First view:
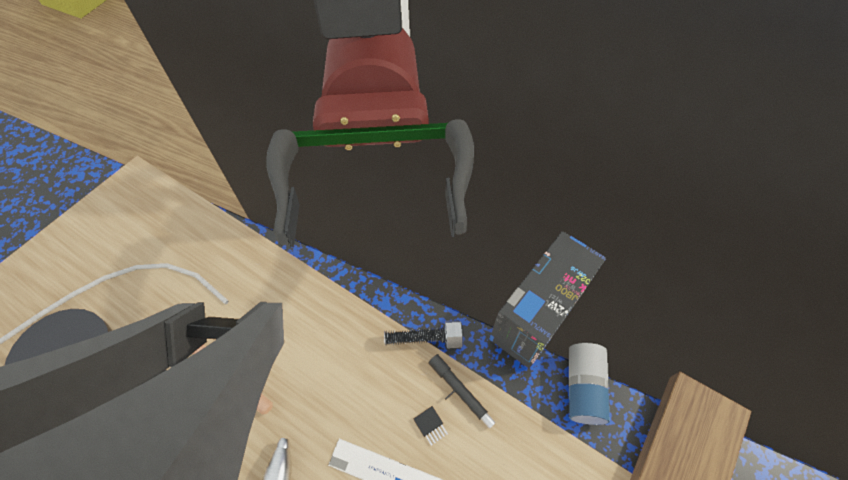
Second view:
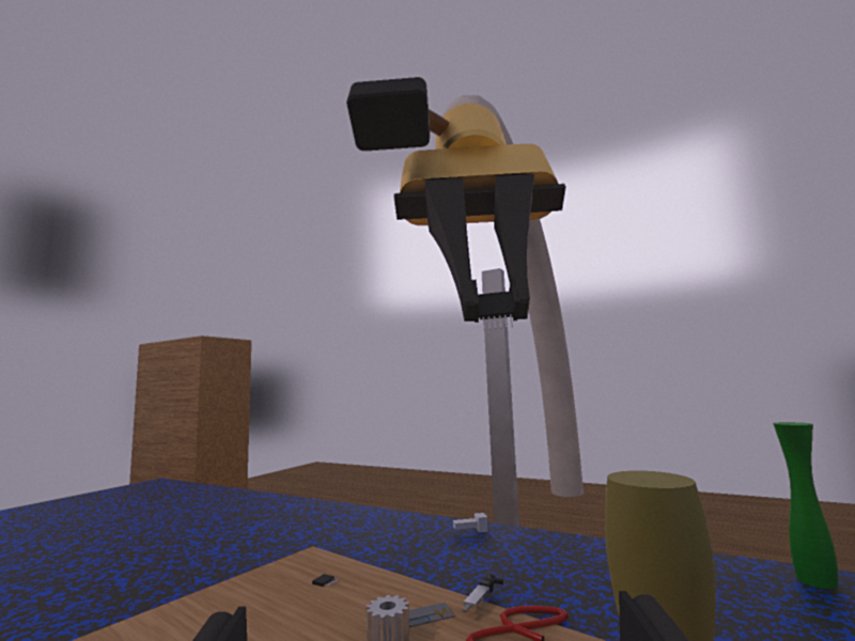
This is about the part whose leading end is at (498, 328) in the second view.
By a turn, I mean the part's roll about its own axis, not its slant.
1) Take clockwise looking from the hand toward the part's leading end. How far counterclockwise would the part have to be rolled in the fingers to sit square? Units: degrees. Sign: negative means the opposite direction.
+5
